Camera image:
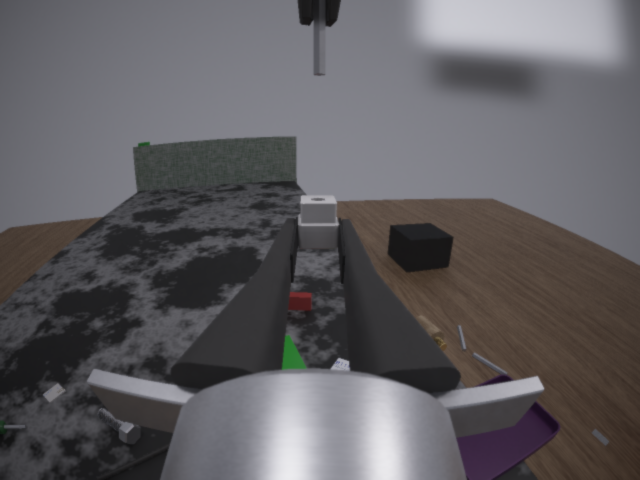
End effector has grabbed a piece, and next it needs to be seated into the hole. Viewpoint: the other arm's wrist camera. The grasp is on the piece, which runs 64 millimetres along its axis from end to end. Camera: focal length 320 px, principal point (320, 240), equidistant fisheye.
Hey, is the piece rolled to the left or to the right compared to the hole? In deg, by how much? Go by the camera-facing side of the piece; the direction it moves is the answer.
Can't tell exactly from this view: probably between 8° left and 27° right. A closer look or another angle would help.
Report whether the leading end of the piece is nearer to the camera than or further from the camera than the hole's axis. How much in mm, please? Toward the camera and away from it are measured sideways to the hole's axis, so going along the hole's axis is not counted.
Hard to tell from this view: probably between 20.0 mm further and 31.0 mm further. I'd look again from closer, or from another side.
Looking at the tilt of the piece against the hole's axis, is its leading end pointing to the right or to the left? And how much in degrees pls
right, 1°
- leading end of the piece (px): (319, 75)
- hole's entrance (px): (318, 199)
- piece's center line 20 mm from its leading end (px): (319, 42)
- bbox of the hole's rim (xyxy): [311, 197, 325, 201]
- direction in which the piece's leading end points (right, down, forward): [0.00, 0.93, 0.38]
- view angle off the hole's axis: 77°
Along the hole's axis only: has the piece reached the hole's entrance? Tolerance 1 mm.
no
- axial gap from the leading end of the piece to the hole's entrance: 69.2 mm
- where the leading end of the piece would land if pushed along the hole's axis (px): (318, 190)
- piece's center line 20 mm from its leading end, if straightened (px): (319, 43)
